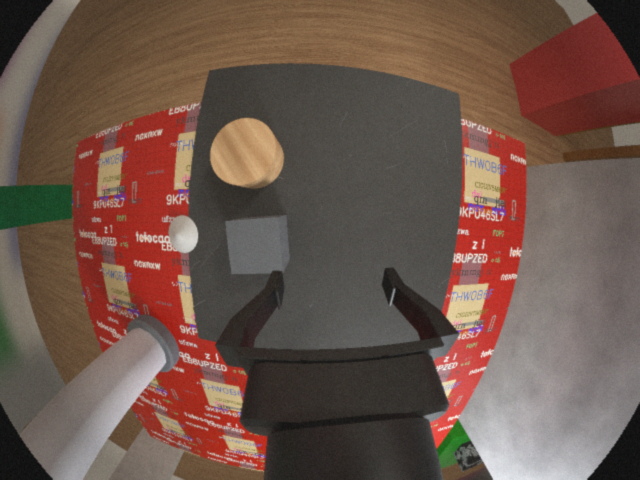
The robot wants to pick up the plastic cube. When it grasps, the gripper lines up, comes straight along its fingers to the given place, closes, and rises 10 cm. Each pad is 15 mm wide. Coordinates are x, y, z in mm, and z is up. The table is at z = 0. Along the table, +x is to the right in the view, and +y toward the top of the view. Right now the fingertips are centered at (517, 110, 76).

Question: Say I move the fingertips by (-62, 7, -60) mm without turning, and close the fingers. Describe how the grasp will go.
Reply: It's held firmly, and lifts cleanly.

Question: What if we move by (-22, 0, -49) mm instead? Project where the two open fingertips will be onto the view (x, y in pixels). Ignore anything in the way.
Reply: (267, 261) and (344, 259)

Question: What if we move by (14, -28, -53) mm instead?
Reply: (307, 289) and (379, 286)

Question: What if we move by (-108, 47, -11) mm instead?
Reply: (159, 213) and (230, 207)

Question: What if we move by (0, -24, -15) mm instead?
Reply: (287, 301) and (375, 299)

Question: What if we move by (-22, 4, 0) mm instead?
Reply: (252, 273) and (351, 272)

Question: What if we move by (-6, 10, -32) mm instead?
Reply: (281, 254) and (366, 252)

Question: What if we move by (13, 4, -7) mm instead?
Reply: (302, 270) and (397, 267)

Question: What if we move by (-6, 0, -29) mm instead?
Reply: (281, 267) and (366, 265)
